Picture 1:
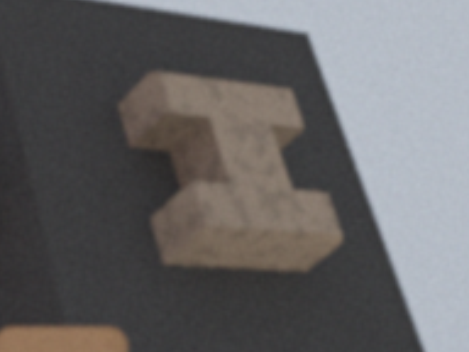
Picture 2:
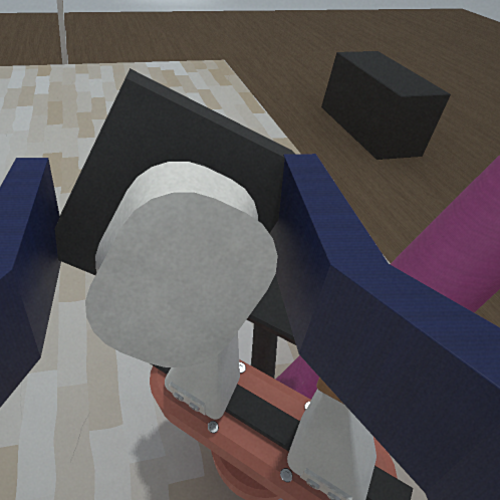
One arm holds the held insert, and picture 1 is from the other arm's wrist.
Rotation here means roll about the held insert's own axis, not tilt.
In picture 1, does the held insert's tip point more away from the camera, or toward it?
toward

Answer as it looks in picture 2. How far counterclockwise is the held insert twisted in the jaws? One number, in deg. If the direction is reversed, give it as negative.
-27
